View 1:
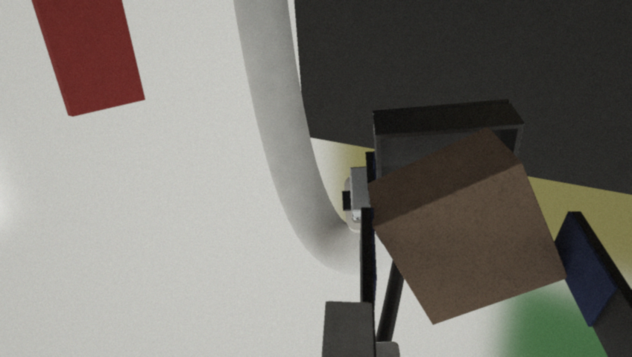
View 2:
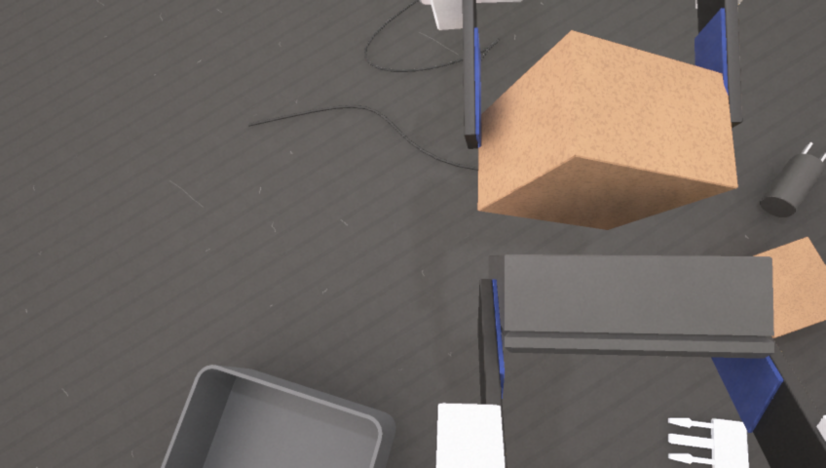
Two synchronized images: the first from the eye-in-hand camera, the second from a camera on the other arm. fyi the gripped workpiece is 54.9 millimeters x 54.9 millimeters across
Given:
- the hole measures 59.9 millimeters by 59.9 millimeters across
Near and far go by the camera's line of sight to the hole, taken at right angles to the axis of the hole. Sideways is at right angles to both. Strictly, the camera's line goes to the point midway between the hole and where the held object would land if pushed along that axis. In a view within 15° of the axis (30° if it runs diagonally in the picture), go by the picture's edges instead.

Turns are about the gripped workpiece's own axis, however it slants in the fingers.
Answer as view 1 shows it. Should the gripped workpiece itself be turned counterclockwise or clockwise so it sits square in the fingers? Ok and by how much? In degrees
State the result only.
clockwise, 29°
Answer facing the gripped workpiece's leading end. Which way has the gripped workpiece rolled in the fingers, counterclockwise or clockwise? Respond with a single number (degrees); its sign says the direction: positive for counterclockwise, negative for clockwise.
-29
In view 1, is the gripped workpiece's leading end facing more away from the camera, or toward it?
away
